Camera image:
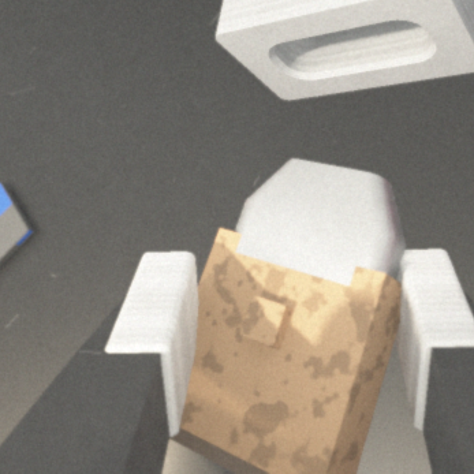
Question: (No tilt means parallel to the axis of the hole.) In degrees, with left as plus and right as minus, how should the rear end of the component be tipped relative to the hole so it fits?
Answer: -11.7°

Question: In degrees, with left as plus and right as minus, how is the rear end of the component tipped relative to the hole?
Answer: +11.7°

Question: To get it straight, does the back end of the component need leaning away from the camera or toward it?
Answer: Toward the camera

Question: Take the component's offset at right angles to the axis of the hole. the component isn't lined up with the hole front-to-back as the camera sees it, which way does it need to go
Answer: forward, toward the camera

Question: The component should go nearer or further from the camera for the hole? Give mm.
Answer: Nearer, 1.9 mm.

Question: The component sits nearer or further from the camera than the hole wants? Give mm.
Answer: Further, 1.9 mm.

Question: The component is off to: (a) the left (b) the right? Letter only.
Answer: b
